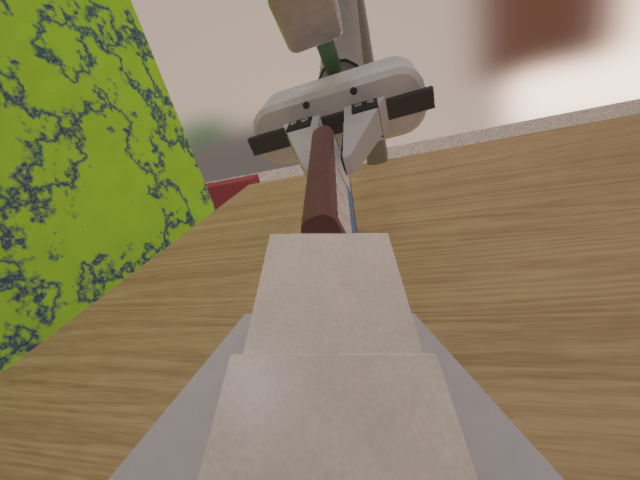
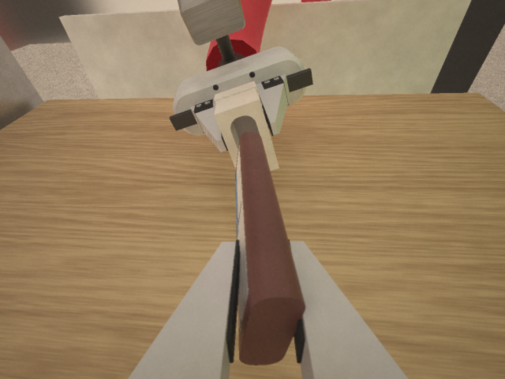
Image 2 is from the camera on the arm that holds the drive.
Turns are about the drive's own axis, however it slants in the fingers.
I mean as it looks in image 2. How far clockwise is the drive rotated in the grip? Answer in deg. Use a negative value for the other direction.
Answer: 9.2
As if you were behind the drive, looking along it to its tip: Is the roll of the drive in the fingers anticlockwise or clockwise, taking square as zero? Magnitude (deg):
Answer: clockwise, 9.2°
